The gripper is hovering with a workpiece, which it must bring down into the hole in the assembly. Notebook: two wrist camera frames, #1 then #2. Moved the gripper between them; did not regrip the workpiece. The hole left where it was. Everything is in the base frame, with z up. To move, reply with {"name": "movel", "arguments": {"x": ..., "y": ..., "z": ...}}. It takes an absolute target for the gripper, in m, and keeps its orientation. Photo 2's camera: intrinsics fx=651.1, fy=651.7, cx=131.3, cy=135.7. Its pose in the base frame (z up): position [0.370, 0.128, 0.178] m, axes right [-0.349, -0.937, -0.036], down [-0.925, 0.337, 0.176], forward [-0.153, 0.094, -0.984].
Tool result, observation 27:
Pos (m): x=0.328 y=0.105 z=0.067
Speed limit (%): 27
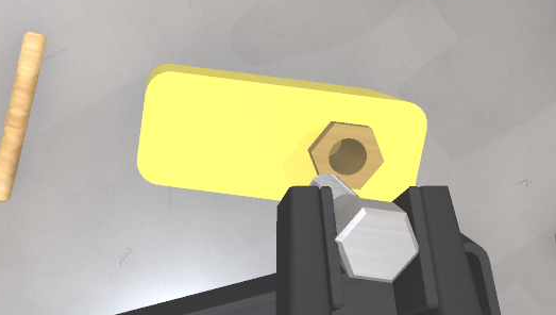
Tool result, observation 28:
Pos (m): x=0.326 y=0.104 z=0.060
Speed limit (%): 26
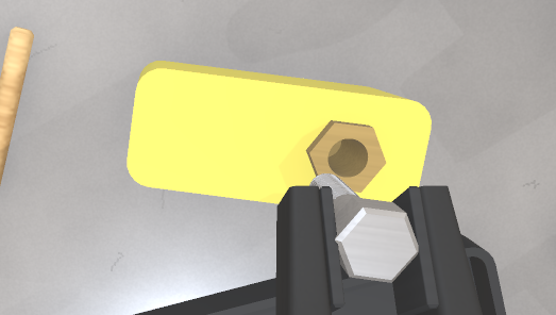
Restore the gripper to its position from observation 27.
{"name": "movel", "arguments": {"x": 0.328, "y": 0.105, "z": 0.067}}

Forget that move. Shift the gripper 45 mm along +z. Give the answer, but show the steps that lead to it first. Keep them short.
Now at x=0.326 y=0.104 z=0.060
Move by x=0.000 y=0.000 z=0.045
x: 0.326 + 0.000 = 0.326
y: 0.104 + 0.000 = 0.104
z: 0.060 + 0.045 = 0.105
=> {"name": "movel", "arguments": {"x": 0.326, "y": 0.104, "z": 0.105}}

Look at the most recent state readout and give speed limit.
26%
